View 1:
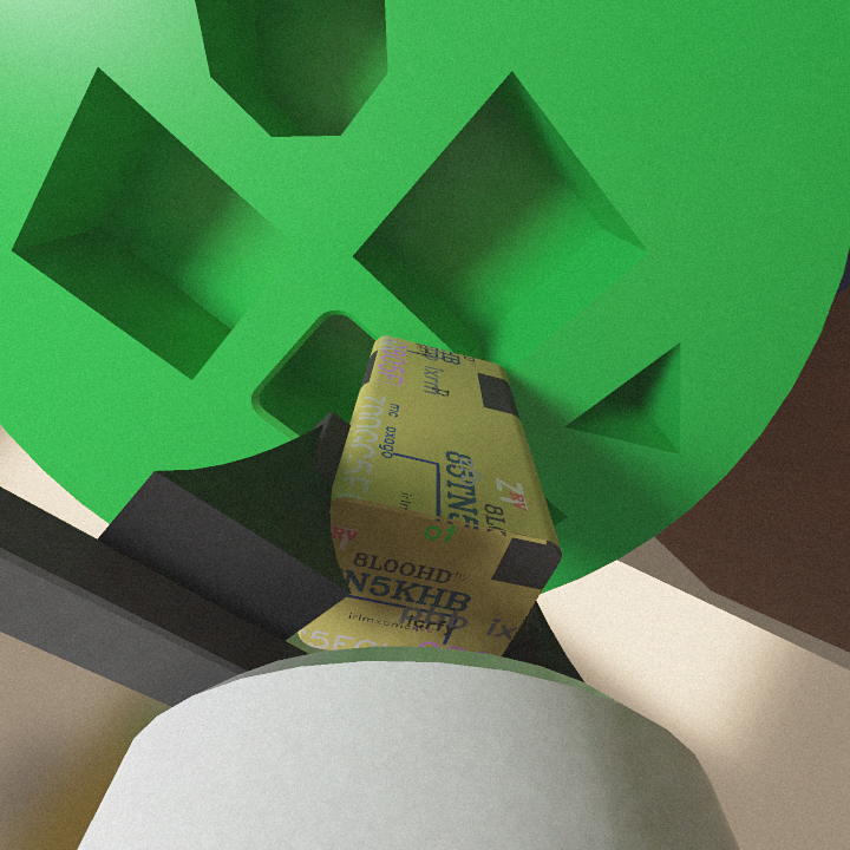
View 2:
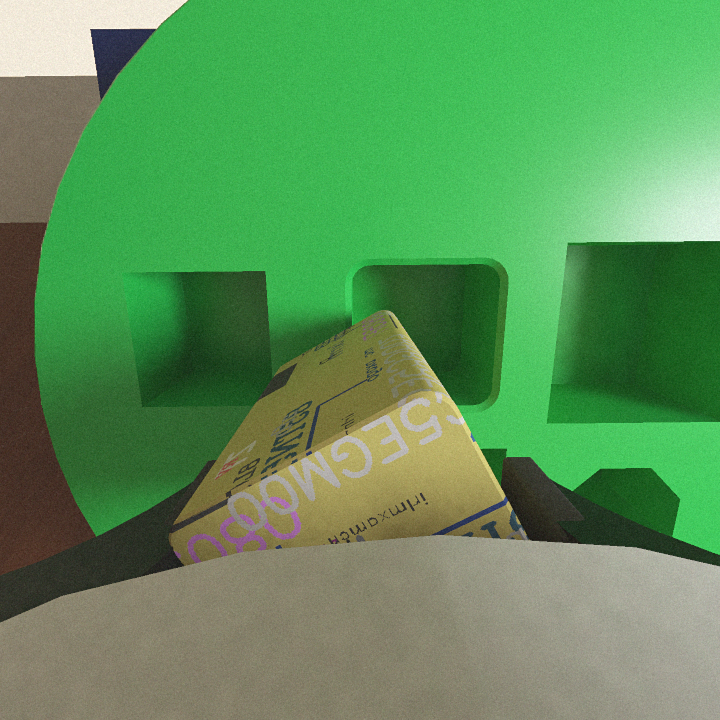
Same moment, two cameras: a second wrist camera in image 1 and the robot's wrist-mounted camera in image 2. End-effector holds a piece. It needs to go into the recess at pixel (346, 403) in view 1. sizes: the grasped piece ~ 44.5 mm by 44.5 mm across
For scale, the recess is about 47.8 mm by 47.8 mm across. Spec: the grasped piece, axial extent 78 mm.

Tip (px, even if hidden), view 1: (426, 407)
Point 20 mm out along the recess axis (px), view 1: (335, 435)
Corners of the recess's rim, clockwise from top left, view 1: (335, 308), (444, 403), (355, 480), (250, 403)
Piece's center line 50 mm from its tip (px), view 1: (422, 505)
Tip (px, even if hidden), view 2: (362, 394)
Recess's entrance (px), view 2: (425, 339)
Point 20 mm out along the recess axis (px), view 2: (437, 354)
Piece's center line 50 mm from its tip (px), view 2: (367, 475)
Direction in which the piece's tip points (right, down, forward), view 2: [0.00, -0.24, 0.97]
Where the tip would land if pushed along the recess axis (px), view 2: (362, 394)
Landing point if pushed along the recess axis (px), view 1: (426, 407)

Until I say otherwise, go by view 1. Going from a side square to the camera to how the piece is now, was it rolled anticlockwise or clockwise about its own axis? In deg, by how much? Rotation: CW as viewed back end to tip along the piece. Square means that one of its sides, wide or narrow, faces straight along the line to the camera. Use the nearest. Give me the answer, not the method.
Clockwise, 14 degrees

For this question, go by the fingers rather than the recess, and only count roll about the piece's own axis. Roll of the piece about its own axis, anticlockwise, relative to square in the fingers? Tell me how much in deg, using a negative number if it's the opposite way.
29

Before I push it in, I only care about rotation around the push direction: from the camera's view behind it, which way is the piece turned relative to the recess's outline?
Counterclockwise

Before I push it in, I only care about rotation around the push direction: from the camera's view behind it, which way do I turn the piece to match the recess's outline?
Clockwise

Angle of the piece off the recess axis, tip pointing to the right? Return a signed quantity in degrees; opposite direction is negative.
0
